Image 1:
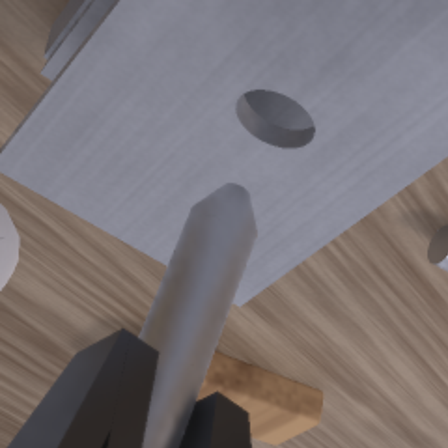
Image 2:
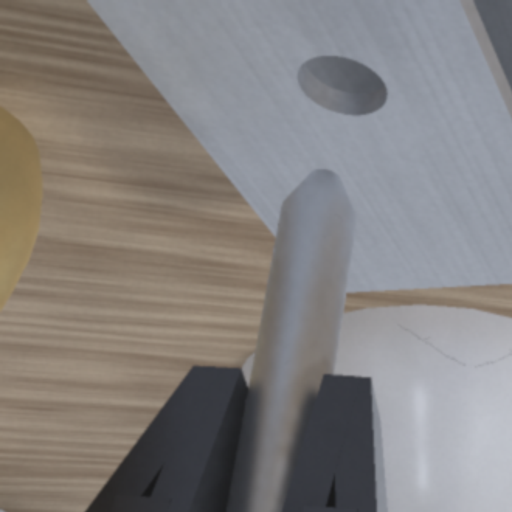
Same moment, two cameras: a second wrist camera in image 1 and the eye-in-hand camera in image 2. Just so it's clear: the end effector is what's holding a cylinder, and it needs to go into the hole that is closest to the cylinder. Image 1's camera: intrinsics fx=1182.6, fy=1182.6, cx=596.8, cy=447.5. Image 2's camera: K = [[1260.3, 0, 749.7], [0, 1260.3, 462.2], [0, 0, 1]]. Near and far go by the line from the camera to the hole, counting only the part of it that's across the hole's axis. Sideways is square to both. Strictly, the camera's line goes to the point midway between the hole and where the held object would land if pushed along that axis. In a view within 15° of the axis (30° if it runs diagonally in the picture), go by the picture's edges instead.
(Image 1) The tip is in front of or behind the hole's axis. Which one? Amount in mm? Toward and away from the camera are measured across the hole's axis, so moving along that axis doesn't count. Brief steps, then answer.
Image 1: tip at [236, 192], hole at [275, 120]
Image 2: tip at [325, 177], hole at [342, 86]
Let g be the gap along the axis, d the offset away from image 1's camera, and s the offset to the right in image 1
s ≈ -1.1 mm
In image 1 it looks 8.9 mm out along the axis: 0.77 g + 0.63 d = 8.9
In image 2 it looks 0.0 mm across the axis (right is positive): 0.72 d + 0.69 s = 0.0
Solving: g = 10.7 mm, d = 1.1 mm
Answer: Behind, 1.1 mm

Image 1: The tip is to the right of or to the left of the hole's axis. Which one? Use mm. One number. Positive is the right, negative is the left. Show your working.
Tip at [236, 192], hole at [275, 120]
Gap along the axis ≈ 10.6 mm
Pushed straight in, it lands at [263, 121]
Its miss has a component of 10.3 px to the left
Scale that way ≈ 9.37 px/mm
Offset = 10.3 / 9.37 = 1.1 mm
Answer: -1.1

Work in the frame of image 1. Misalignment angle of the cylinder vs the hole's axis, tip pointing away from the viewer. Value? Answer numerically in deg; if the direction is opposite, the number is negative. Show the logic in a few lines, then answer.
Tip at [236, 192]
20 mm back along its center line: [176, 344]
If it were straight, that would be at [177, 342]
The difference has a component of 2.6 px away from the viewer
At about 4.68 px/mm, that's 2.6 / 4.68 = 0.6 mm
Its tail end leans asin(0.6 / 20) = 2° that way, so its tip points toward the viewer
Answer: -2
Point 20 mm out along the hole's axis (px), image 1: [222, 258]
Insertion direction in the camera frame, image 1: [0.15, -0.86, 0.48]
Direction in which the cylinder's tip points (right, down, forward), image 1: [0.16, -0.87, 0.46]
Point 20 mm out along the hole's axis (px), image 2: [311, 247]
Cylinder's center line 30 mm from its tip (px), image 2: [280, 448]
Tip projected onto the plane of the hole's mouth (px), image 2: [341, 95]
